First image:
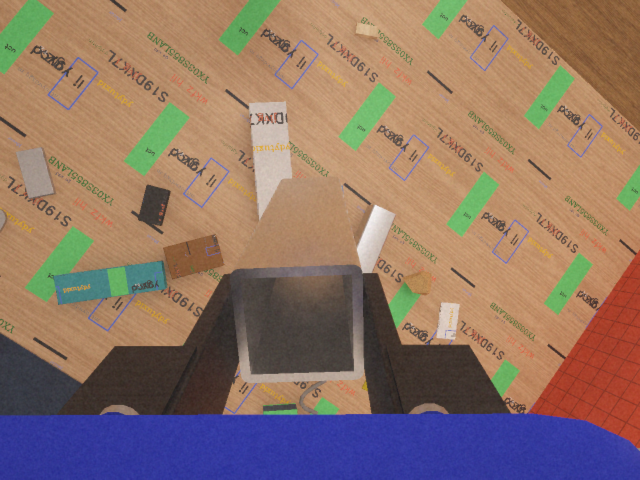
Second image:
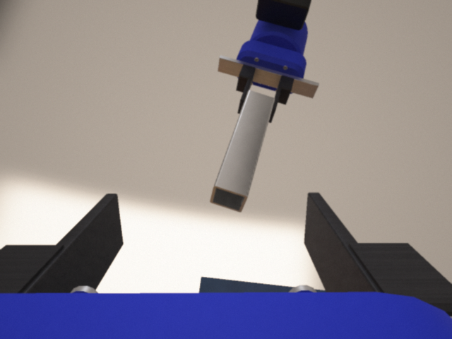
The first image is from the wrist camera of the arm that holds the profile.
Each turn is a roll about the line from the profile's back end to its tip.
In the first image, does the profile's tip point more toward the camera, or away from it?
Away

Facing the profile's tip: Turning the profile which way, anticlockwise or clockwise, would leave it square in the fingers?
Anticlockwise
